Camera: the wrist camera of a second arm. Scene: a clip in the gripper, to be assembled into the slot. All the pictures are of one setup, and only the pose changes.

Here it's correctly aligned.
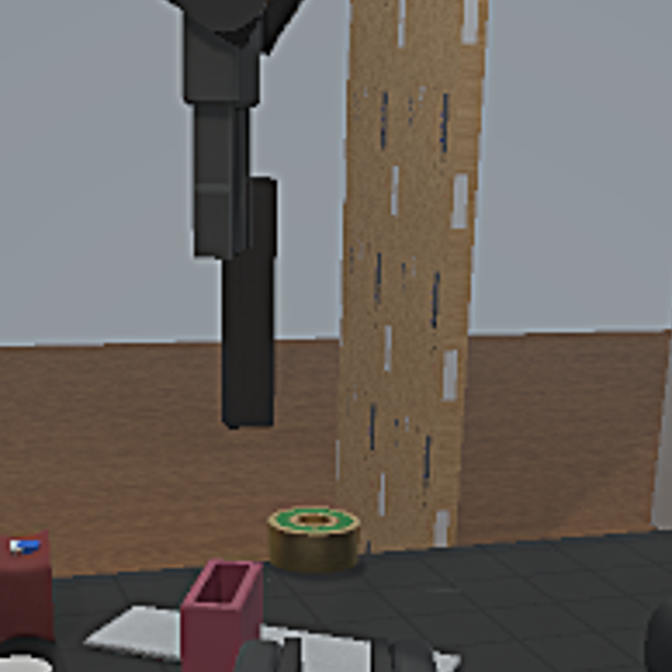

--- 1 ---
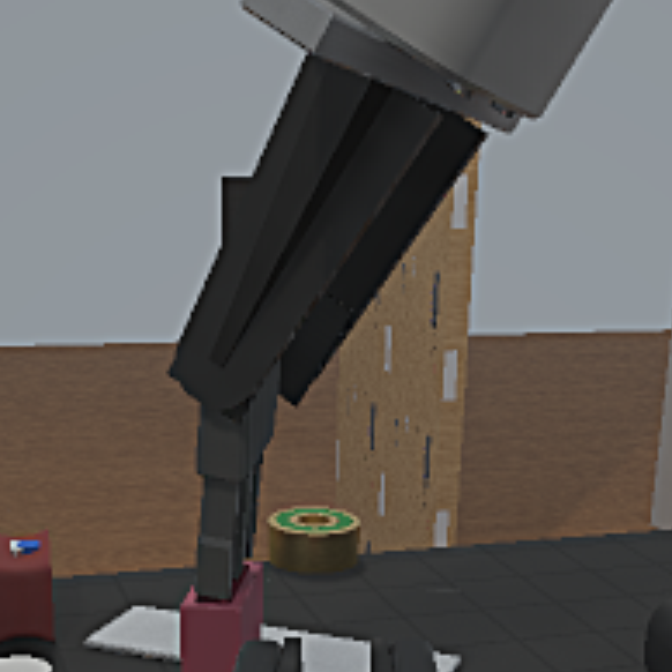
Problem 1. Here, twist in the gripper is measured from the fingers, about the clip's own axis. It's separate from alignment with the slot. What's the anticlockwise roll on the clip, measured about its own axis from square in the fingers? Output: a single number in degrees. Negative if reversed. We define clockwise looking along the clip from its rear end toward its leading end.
10
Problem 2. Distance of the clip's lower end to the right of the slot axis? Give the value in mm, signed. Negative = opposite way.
0.1
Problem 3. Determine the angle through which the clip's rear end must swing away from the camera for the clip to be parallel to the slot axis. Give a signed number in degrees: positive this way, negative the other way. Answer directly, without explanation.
8
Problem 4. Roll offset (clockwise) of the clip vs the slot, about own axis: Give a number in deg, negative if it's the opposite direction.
4
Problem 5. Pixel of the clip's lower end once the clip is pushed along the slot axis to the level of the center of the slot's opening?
x=224, y=582

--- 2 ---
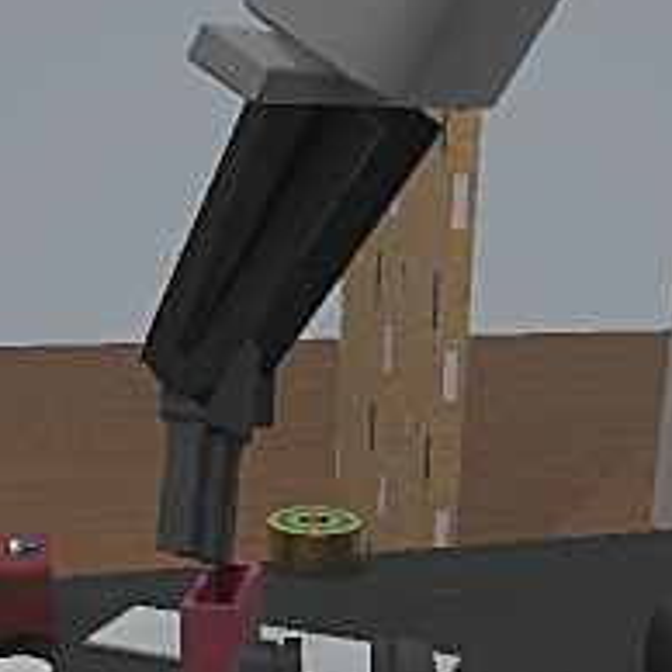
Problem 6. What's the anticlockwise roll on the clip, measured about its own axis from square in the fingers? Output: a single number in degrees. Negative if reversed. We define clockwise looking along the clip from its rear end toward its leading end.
1
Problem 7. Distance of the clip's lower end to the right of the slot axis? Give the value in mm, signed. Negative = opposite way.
-5.9
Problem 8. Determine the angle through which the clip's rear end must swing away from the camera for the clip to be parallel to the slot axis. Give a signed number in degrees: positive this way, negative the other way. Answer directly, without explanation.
-24
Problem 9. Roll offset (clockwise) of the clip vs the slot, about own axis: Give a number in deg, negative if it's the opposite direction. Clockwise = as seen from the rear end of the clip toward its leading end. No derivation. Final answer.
14
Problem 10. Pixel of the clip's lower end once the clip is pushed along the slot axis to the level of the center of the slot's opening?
x=195, y=582

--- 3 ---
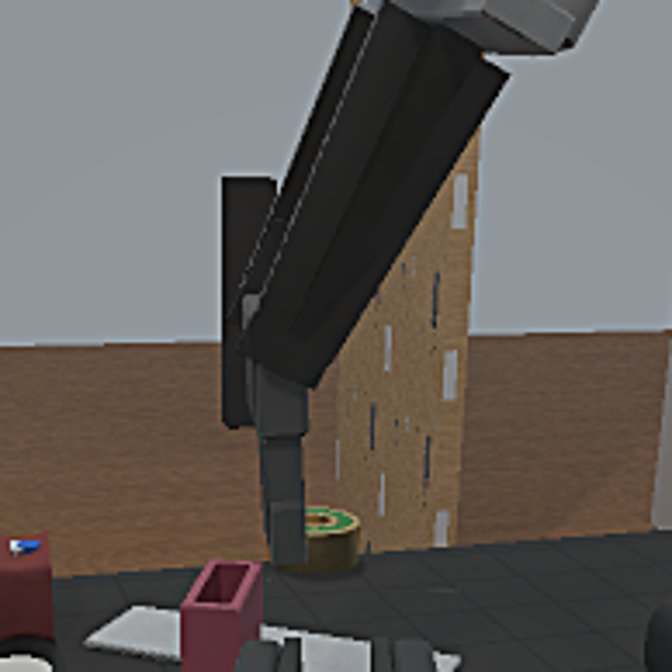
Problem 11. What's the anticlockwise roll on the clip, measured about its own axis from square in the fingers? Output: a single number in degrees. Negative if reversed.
0
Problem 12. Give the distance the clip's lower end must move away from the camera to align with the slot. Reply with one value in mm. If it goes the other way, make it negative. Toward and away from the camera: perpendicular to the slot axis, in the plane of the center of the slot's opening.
1.9
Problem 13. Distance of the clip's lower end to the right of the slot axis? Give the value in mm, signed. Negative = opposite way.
12.9
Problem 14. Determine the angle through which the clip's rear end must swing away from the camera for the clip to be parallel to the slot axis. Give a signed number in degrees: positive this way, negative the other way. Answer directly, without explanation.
2
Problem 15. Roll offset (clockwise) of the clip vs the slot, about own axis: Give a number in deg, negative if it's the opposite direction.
-13
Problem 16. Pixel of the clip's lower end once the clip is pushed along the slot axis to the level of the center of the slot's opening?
x=284, y=586

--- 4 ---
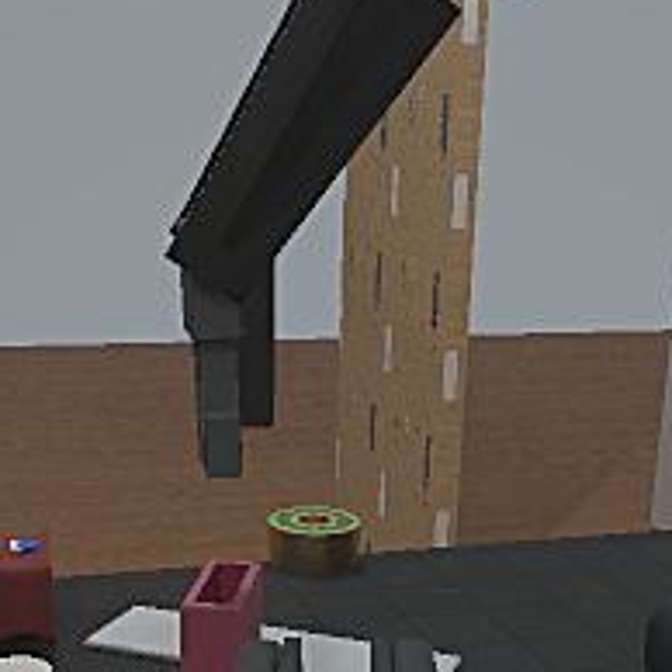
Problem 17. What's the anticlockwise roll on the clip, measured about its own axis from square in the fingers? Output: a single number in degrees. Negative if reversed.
5
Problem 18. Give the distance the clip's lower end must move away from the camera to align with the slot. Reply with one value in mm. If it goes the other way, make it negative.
-2.3
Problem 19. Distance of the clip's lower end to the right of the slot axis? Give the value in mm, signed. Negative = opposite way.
-0.6
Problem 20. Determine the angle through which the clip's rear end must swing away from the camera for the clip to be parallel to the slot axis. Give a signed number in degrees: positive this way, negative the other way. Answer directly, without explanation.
-4
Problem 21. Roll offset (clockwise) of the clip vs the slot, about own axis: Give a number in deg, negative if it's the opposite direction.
-15
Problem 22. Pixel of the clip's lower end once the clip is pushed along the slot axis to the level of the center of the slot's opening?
x=220, y=578

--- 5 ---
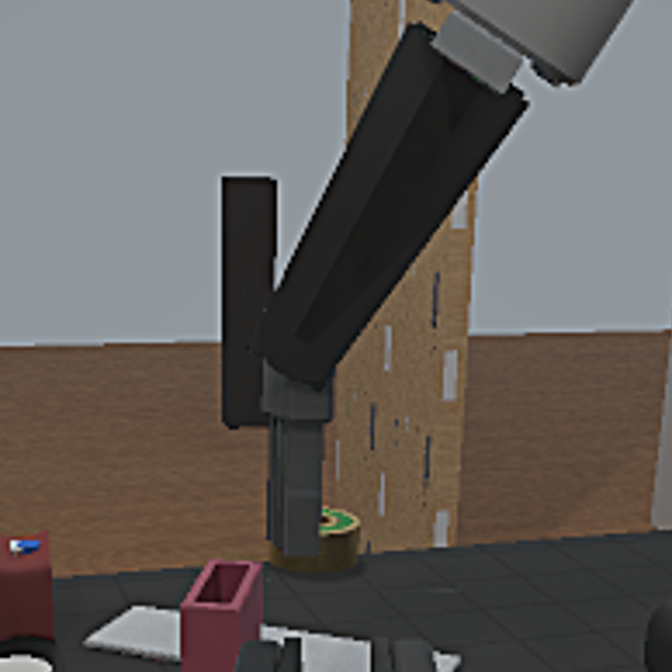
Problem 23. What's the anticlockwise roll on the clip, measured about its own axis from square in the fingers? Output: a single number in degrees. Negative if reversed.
18
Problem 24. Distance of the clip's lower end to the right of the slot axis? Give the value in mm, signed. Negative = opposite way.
14.3
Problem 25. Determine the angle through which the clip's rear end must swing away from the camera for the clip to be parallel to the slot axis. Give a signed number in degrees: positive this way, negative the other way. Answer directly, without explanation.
-9
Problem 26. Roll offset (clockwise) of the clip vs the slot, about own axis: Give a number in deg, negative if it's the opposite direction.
-18
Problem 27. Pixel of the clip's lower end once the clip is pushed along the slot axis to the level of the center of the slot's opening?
x=290, y=584

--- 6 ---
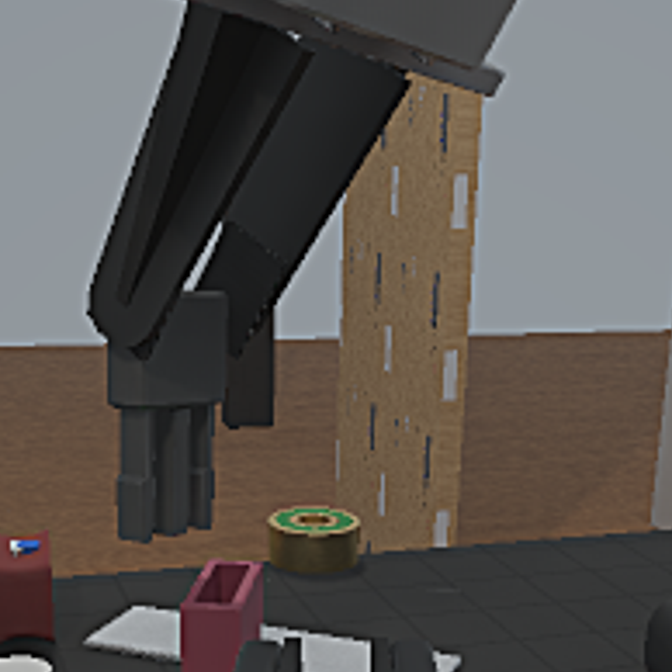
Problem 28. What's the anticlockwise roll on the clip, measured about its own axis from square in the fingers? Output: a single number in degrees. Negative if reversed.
0
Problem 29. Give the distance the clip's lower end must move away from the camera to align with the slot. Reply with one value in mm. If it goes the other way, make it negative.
-1.6
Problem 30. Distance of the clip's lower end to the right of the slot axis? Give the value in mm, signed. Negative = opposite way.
-11.9
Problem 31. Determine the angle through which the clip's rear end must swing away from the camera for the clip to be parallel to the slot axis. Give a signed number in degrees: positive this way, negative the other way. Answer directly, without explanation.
-7
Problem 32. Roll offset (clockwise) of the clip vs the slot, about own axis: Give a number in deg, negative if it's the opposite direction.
26
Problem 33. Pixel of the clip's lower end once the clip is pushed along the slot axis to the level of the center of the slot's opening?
x=167, y=580

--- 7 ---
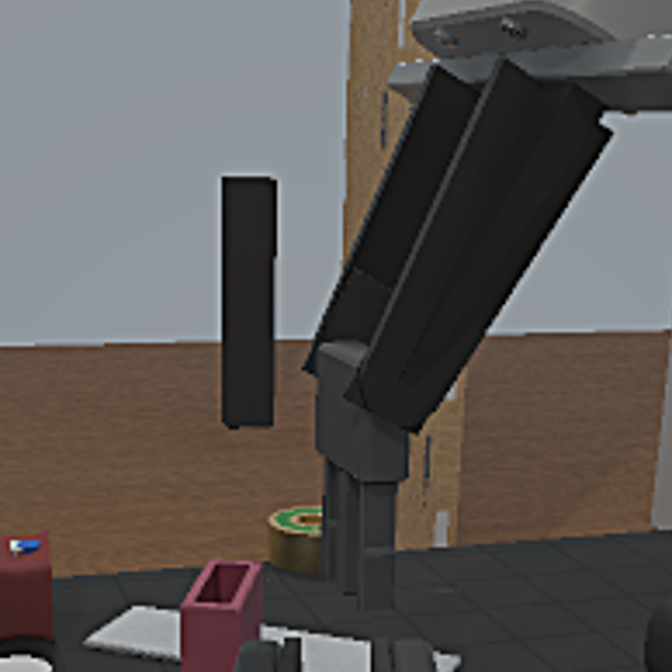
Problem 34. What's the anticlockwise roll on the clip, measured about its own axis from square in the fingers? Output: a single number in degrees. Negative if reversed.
5
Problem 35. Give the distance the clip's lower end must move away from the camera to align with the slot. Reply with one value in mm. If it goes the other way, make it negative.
4.6
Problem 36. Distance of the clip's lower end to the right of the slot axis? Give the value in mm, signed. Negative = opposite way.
27.9
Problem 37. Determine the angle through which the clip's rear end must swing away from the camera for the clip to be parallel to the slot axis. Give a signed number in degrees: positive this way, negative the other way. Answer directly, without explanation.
0
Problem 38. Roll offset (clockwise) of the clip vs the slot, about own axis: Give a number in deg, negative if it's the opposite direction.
-27
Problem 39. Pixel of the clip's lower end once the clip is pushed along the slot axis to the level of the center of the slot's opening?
x=355, y=592
